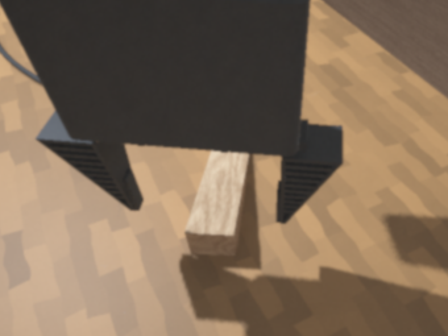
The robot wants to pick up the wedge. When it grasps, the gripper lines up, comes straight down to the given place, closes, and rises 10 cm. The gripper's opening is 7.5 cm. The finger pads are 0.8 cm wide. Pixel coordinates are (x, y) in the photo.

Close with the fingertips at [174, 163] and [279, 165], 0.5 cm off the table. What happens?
It's held firmly, and lifts cleanly.
